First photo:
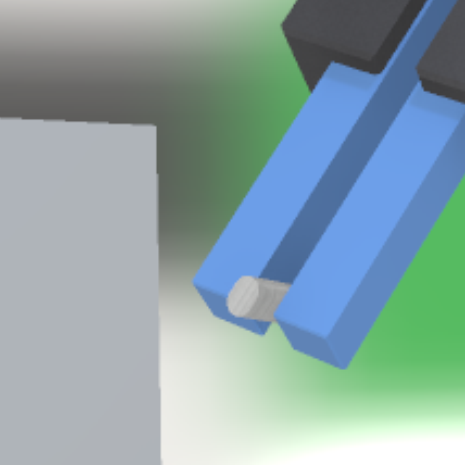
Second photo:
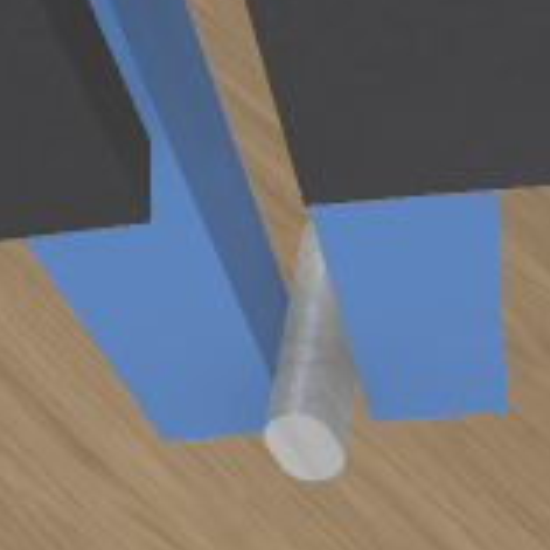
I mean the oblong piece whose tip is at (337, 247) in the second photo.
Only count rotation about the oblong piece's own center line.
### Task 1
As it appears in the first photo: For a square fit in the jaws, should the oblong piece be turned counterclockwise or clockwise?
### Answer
Counterclockwise
